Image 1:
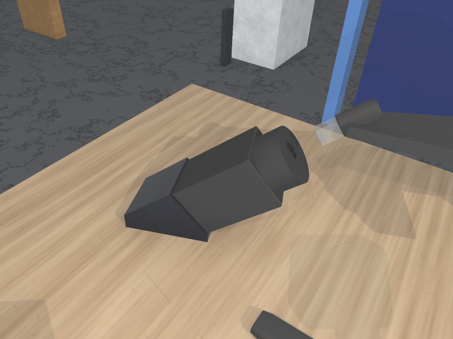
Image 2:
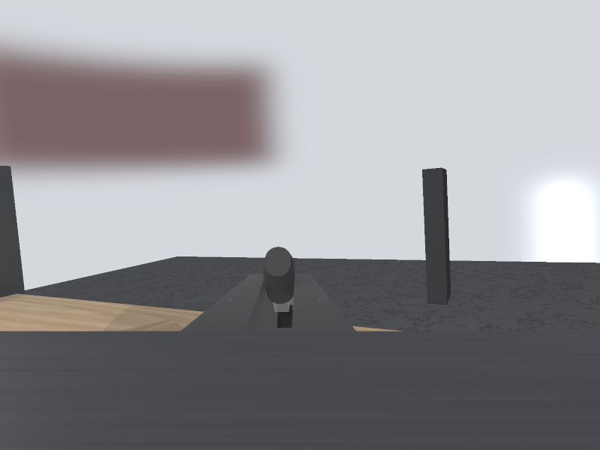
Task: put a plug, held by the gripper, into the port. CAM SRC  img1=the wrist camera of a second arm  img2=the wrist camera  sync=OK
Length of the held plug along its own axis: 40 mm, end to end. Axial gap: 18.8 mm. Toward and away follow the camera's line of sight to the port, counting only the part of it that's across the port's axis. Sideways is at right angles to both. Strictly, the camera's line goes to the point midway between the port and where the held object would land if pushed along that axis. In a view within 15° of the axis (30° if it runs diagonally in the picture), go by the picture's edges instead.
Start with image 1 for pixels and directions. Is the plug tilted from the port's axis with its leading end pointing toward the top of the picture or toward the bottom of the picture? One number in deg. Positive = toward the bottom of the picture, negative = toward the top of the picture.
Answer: 0
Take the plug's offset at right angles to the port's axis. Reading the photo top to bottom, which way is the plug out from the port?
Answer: Toward the top
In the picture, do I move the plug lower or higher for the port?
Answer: Move it lower in the picture.
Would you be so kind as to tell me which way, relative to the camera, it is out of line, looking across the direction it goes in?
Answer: Away from the camera
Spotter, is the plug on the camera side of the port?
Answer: No
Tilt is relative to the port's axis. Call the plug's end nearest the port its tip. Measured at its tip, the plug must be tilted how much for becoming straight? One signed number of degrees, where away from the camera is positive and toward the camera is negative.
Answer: +6°
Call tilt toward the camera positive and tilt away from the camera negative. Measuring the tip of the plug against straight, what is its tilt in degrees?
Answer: +6°
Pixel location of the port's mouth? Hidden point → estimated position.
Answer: (291, 149)
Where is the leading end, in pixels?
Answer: (317, 136)
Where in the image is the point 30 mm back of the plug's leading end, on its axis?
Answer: (363, 115)
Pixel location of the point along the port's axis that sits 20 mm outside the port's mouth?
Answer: (319, 137)
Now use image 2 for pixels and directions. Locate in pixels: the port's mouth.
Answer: (284, 315)
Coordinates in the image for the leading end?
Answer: (282, 299)
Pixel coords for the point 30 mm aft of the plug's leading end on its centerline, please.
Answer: (279, 272)
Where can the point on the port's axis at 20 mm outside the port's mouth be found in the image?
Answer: (278, 299)
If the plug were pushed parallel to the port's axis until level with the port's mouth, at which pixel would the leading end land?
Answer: (287, 314)
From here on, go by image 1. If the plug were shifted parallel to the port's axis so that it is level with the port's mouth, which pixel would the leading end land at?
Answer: (291, 148)
